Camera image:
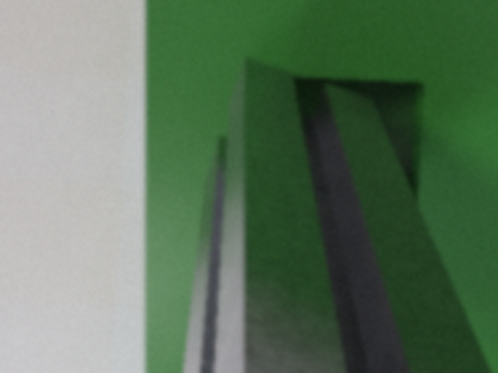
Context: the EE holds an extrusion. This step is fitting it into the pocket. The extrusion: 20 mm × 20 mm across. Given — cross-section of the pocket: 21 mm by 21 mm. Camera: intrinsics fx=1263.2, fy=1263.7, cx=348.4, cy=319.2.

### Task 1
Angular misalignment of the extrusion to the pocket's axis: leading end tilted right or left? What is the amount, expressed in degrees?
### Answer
Left, 4°
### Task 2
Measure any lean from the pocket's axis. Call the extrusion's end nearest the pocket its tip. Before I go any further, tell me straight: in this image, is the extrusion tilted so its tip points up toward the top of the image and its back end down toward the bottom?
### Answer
Yes
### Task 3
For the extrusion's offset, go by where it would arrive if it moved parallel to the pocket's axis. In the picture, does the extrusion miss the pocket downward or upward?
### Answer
It misses upward in the picture.
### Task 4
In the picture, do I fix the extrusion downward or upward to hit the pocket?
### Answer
Fix it downward in the picture.
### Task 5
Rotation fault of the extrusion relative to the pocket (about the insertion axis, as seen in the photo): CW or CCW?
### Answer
CW
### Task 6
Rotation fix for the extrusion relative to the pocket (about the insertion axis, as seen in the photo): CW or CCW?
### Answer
CCW
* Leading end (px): (287, 139)
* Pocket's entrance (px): (354, 147)
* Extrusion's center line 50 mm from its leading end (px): (300, 242)
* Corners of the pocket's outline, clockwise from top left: (289, 76), (425, 82), (417, 215), (285, 210)
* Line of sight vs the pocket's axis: 8°
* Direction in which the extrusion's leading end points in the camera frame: [-0.08, -0.37, 0.93]
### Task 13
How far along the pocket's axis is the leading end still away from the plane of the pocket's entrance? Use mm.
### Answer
Unclear from nearly end-on: about 0 to 12 mm. A look from the side would settle it.
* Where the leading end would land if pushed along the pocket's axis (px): (288, 135)
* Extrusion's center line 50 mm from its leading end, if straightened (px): (266, 197)
